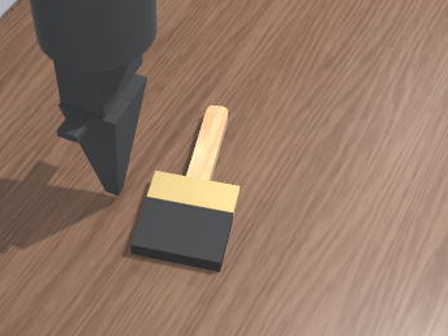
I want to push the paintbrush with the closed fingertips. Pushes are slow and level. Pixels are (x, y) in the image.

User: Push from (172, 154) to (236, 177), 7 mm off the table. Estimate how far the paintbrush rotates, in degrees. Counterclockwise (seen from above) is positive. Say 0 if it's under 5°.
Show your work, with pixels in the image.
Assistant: In the image, it goes mostly right.
The center of mass is at (193, 195).
The push's line passes above the center of mass.
Pushing right, above the center of mass, turns it clockwise.
Answer: -35
